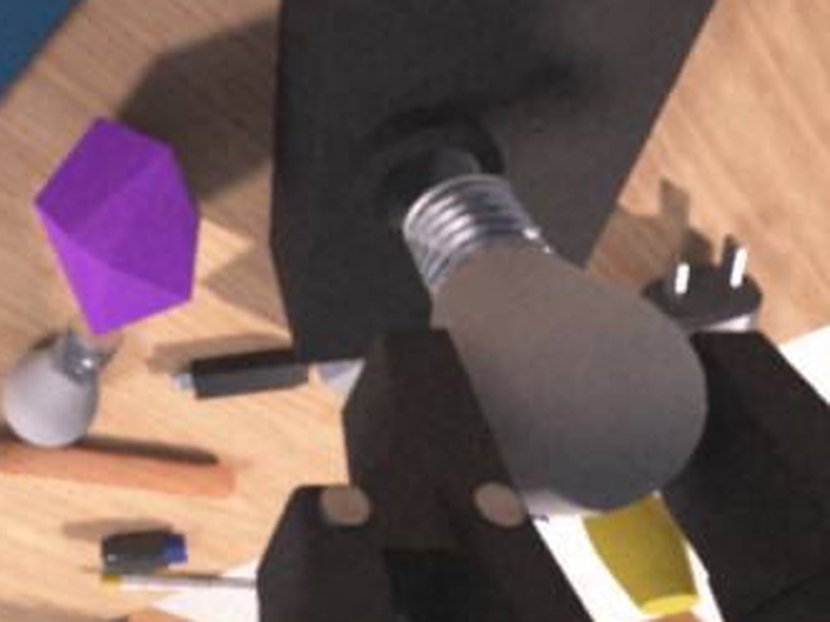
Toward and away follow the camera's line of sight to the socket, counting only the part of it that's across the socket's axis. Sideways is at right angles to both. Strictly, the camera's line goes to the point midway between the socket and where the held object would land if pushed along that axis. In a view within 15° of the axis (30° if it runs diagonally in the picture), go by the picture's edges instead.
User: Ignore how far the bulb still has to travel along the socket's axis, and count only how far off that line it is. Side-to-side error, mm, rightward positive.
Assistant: 3 mm
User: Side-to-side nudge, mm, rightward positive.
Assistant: -3 mm
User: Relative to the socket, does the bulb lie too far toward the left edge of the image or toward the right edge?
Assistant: It lies too far toward the right edge.
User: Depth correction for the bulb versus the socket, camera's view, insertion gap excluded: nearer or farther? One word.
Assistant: farther
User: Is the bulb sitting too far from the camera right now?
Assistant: No
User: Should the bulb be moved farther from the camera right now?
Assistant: Yes
